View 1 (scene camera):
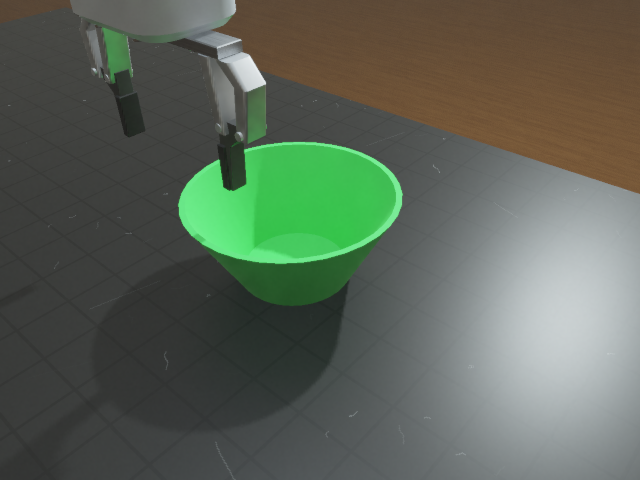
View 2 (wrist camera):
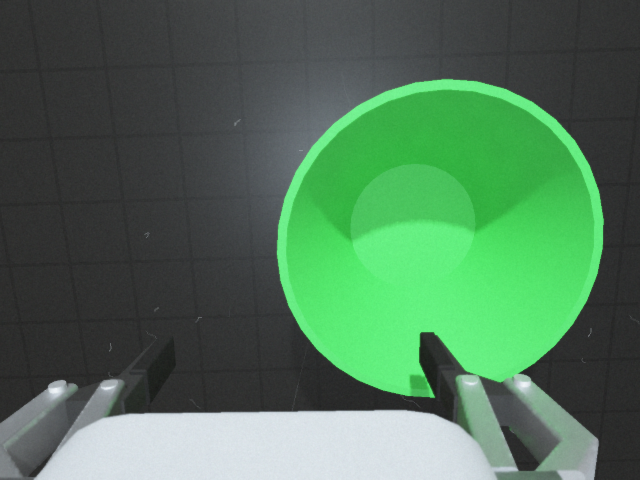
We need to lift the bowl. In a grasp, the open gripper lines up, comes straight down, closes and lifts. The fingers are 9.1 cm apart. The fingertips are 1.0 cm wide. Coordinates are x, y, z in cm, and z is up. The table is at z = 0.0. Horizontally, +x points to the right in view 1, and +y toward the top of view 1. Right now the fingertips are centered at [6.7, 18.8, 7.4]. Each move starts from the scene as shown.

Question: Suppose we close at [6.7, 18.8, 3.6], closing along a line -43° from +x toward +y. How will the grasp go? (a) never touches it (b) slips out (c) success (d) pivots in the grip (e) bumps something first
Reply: d

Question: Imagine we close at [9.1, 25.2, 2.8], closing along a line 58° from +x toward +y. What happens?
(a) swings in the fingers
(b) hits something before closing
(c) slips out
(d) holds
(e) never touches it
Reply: e
